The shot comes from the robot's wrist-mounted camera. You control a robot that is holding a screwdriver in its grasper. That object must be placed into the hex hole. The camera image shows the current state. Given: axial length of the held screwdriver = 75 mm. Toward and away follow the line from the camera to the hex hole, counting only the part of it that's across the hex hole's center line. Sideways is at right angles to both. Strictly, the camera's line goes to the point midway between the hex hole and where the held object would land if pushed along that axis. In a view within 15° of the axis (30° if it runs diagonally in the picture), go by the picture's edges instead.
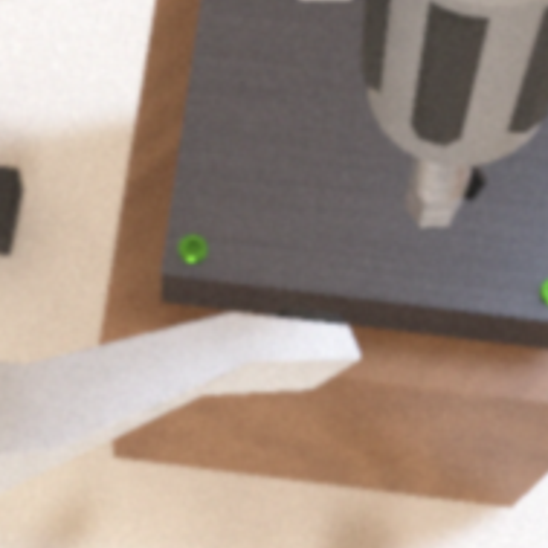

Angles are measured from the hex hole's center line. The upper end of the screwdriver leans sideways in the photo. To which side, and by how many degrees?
Left, 4°

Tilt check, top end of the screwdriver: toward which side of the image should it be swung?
Right

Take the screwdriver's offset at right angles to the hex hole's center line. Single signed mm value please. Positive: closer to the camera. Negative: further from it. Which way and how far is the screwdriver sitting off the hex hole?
32

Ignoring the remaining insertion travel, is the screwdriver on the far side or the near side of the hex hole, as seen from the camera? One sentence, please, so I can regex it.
It is on the near side.

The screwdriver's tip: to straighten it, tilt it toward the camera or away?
Toward, by 5°.

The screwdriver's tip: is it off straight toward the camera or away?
Away, by 5°.

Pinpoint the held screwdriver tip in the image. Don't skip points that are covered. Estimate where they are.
(432, 205)

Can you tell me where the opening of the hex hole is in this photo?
(461, 178)

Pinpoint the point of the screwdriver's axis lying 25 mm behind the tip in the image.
(449, 128)

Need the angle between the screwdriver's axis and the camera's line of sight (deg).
25°

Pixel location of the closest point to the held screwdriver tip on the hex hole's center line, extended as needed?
(517, 54)

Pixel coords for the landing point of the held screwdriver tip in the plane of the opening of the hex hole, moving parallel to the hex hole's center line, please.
(388, 310)

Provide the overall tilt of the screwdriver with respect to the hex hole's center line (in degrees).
7°
